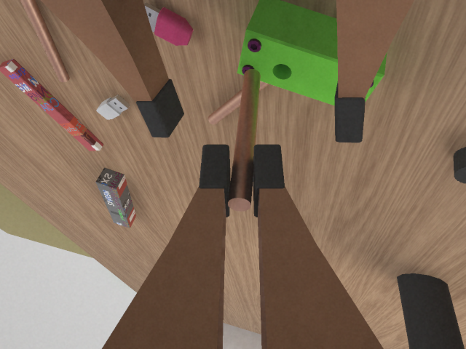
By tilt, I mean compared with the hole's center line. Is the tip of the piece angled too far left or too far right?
Too far left
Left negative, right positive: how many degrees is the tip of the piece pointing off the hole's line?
-10°
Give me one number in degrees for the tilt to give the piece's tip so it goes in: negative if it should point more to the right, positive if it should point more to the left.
-10°
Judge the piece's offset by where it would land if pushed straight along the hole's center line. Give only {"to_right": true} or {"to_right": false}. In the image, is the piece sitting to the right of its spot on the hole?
{"to_right": false}
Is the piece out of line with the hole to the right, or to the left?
left
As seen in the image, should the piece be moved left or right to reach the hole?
Right
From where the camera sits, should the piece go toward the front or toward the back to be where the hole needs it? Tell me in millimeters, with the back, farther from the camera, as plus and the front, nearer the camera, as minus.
-2.4 mm
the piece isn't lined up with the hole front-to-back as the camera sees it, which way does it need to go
forward, toward the camera
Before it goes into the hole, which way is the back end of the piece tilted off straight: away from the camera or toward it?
The back end is tilted 10° toward the camera.
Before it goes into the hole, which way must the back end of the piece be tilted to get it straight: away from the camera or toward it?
The back end must be tilted 10° away from the camera.
